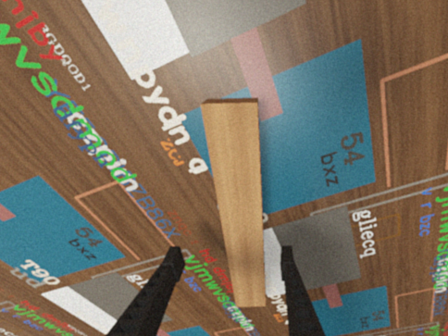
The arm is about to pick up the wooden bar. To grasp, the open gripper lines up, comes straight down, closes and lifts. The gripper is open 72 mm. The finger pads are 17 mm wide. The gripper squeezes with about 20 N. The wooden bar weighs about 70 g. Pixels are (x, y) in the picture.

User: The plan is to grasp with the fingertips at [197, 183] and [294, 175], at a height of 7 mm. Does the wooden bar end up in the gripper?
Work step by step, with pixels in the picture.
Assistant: Way in: clear.
The fingers overlap it by 11 mm from their tips.
Width at the pads: 32 mm
Once gripped, the pads press on it about 5° from head-on.
Weight: about 70 g
Center of mass: [244, 229], 46 mm horizontally from the middle of where it's gripped
The pads can hold that.
Answer: Yes
